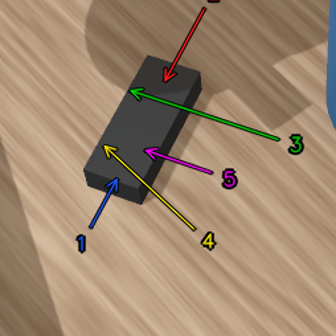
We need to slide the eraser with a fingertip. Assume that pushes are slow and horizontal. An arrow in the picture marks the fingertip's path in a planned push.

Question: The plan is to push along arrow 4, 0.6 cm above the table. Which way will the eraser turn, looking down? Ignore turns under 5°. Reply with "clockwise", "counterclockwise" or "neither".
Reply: clockwise
